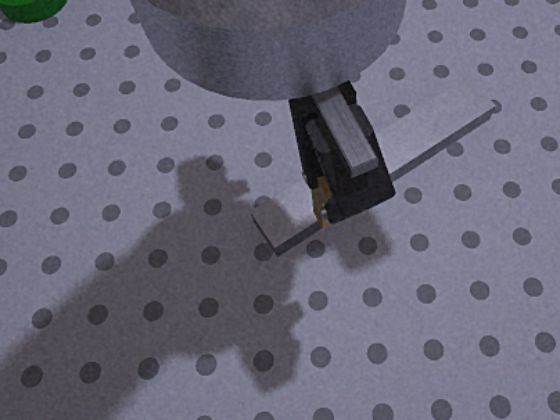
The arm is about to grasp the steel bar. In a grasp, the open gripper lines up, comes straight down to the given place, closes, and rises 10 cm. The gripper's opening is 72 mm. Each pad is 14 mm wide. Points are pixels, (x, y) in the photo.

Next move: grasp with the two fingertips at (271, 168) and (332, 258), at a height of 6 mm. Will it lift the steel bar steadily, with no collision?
No.
